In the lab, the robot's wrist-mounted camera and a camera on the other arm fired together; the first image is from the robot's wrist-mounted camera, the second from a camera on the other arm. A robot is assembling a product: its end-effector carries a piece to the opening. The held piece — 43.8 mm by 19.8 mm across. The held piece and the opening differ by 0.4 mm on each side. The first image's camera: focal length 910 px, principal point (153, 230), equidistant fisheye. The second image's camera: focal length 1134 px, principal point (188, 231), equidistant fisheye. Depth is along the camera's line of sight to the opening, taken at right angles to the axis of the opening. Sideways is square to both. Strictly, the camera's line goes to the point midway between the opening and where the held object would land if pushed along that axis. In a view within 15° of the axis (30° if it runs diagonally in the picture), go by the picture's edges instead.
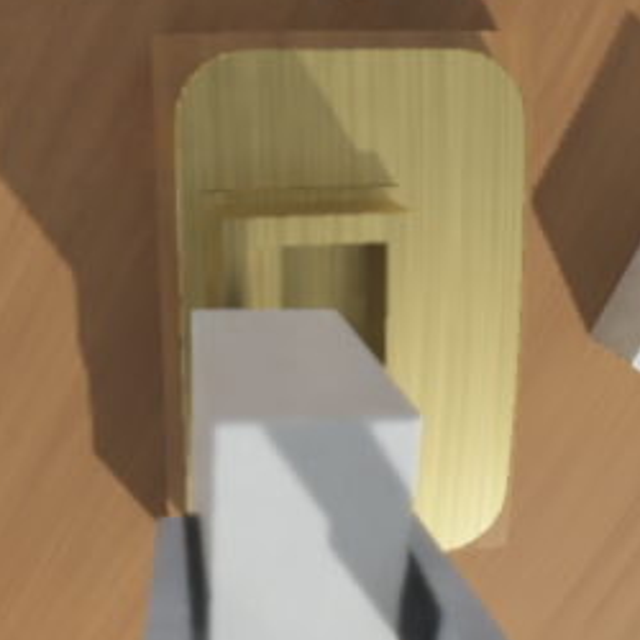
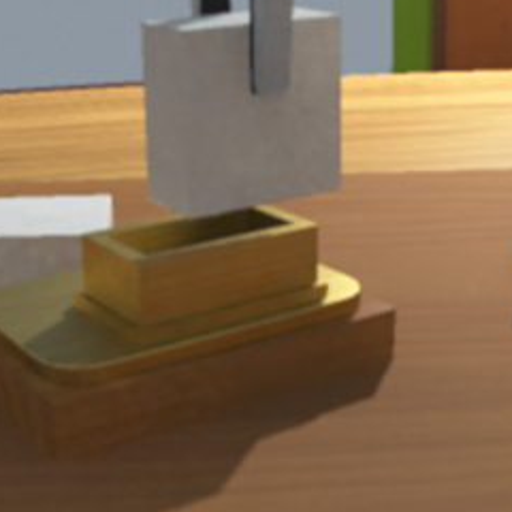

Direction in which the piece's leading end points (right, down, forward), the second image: [0.03, 0.95, 0.31]
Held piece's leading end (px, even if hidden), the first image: (259, 456)
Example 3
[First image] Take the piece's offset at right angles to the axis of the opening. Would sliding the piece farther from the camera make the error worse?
Yes
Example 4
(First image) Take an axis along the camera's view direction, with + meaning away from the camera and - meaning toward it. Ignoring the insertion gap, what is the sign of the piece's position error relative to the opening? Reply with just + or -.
+
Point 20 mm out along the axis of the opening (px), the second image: (199, 152)
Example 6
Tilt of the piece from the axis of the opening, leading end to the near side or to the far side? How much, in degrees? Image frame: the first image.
1 degree to the far side
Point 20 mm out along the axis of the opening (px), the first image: (346, 436)
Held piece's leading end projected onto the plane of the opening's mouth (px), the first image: (252, 430)
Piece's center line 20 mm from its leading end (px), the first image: (276, 518)
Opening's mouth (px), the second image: (200, 229)
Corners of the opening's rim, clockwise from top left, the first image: (252, 246), (388, 241), (379, 511), (254, 520)
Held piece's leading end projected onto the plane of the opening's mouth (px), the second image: (245, 234)
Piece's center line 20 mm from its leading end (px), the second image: (244, 115)
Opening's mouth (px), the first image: (320, 387)
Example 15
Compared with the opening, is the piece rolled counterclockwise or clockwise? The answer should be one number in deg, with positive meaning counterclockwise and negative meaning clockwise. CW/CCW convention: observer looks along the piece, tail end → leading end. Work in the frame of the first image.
-2
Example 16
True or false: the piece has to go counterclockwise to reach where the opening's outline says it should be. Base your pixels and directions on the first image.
True.
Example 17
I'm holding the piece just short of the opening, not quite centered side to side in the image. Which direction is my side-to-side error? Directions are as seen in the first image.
Leftward.
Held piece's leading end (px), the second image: (245, 195)
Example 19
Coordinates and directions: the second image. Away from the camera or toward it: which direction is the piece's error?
Toward the camera.
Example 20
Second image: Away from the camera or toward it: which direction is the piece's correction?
Away from the camera.
